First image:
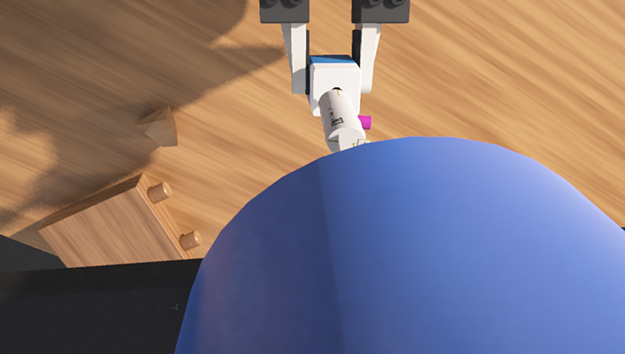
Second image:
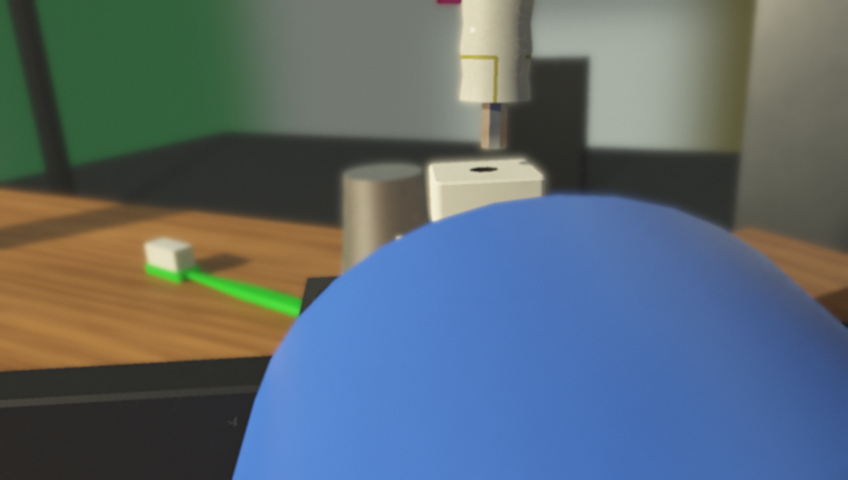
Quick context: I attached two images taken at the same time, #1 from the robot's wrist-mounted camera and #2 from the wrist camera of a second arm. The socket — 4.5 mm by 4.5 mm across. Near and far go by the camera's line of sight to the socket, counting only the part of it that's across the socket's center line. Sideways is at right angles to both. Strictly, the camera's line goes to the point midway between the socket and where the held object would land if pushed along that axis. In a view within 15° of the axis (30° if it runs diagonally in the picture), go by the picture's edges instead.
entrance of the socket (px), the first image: (336, 93)
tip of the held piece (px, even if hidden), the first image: (333, 97)
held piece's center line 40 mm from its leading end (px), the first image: (346, 140)
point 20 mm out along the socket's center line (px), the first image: (345, 111)
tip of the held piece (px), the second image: (493, 147)
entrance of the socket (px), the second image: (483, 169)
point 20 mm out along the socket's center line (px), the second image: (481, 38)
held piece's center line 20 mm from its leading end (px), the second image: (497, 15)
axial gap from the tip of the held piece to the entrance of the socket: 3.3 mm
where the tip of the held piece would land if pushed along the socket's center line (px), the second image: (493, 168)
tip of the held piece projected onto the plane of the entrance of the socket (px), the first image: (331, 94)
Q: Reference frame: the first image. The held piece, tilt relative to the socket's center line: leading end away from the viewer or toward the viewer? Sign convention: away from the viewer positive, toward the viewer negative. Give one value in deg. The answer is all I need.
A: +1
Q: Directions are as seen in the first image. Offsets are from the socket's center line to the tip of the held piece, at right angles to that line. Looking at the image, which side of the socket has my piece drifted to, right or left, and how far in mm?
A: Left, 1.6 mm
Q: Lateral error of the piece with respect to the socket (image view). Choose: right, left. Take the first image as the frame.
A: Left
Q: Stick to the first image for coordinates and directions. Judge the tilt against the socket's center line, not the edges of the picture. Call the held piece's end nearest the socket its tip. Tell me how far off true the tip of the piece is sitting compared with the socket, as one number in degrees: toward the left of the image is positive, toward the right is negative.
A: -2°
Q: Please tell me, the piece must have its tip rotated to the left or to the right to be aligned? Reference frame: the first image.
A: To the left.
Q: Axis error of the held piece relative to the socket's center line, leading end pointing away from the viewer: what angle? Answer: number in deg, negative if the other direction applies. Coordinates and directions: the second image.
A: 0
